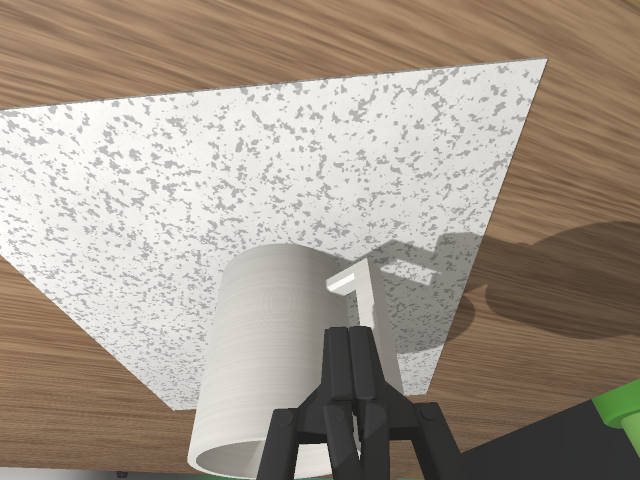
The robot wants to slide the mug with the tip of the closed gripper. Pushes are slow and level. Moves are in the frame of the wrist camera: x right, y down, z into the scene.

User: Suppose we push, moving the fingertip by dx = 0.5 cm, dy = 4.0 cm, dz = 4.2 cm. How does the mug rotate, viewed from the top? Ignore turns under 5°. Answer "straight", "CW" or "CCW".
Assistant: CW
